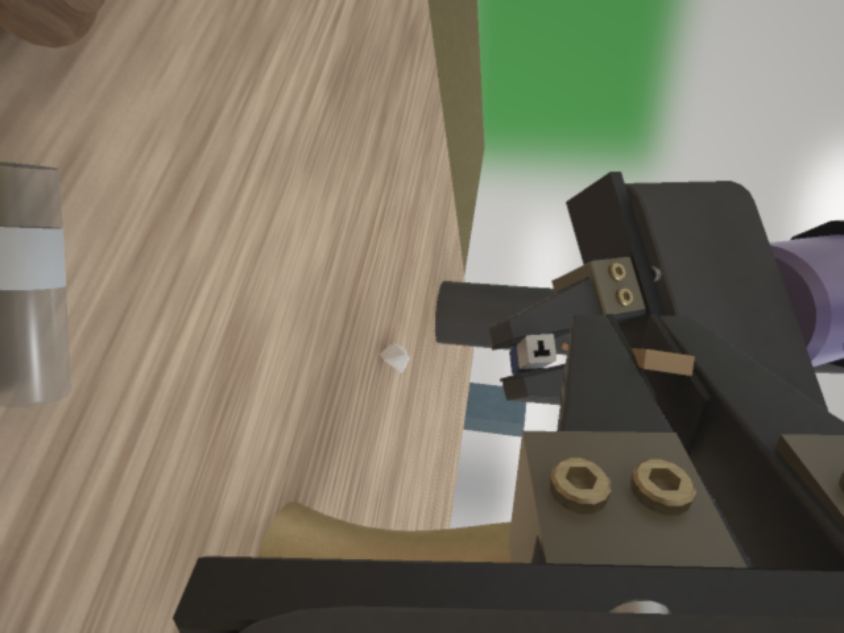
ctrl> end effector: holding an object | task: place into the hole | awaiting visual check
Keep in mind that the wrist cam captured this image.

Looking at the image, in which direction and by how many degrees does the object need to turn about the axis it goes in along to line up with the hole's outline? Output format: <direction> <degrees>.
counterclockwise 12.4
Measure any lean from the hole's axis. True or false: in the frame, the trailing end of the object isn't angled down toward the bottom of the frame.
False
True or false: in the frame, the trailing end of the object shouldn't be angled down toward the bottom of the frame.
True
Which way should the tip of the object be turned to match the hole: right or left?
Left
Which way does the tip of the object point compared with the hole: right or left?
Right
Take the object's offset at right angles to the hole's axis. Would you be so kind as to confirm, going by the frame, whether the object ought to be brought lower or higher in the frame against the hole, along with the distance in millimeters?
Higher, 0.6 mm
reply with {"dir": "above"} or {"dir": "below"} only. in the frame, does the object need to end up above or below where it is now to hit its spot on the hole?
{"dir": "above"}
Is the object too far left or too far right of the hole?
right
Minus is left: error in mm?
4.1 mm
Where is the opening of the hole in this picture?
(541, 348)
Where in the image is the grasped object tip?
(571, 342)
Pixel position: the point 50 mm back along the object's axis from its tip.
(658, 360)
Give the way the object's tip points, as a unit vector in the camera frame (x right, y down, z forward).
[0.03, 0.00, 1.00]
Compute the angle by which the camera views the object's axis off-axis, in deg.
14.5°
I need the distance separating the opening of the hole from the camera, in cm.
14.2 cm
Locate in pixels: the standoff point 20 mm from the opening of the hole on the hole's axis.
(563, 333)
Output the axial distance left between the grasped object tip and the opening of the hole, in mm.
12.3 mm
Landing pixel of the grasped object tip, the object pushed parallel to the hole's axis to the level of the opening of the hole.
(556, 350)
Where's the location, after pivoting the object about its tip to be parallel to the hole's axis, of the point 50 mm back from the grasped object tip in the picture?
(674, 280)
